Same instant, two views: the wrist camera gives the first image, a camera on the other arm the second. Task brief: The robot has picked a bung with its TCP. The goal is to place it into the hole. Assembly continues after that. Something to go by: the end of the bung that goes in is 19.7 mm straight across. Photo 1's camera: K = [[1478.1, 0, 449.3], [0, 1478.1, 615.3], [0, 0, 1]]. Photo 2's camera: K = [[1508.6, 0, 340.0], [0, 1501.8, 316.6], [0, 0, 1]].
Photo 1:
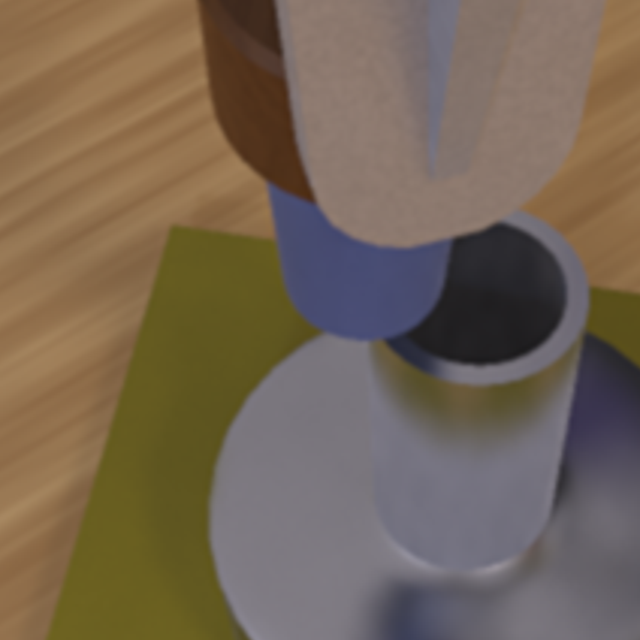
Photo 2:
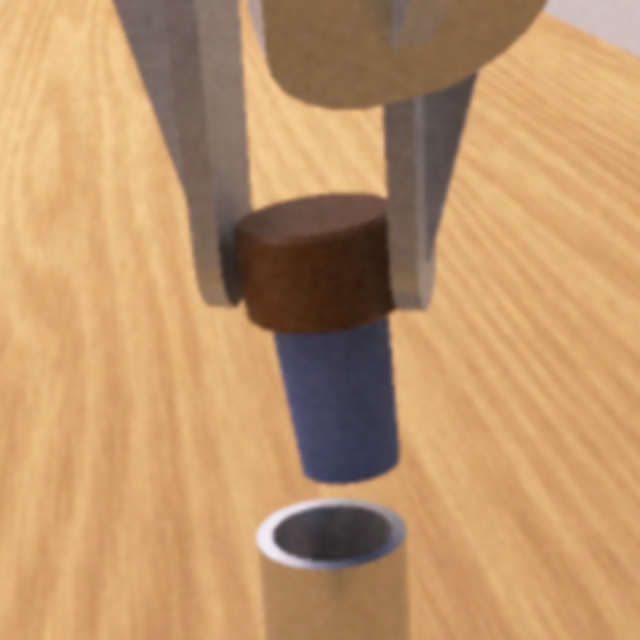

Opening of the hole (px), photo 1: (477, 290)
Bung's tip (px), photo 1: (363, 270)
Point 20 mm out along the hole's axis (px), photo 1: (486, 168)
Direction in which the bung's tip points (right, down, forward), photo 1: [-0.06, 0.34, 0.94]
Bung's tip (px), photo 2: (351, 462)
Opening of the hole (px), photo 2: (332, 532)
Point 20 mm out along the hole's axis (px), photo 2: (325, 424)
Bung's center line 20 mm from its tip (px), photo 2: (335, 357)
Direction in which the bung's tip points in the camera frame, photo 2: [0.14, 0.94, 0.32]
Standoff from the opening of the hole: 6.9 mm
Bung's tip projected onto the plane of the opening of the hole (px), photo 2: (353, 498)
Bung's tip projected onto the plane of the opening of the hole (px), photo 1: (365, 309)
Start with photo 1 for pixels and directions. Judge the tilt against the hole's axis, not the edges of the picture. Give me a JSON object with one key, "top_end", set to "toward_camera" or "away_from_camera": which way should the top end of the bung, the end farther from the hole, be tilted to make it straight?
{"top_end": "away_from_camera"}
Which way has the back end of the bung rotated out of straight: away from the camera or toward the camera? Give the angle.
Toward the camera, 4.7°
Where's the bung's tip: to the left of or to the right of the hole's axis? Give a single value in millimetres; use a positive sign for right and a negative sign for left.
-12.6
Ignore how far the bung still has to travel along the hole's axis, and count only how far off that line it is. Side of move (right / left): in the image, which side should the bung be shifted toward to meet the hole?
Right
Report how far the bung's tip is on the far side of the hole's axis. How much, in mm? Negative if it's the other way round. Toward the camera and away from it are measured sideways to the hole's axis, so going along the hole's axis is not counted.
-2.9
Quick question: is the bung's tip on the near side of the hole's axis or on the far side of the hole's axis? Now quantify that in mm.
Near side, 2.9 mm
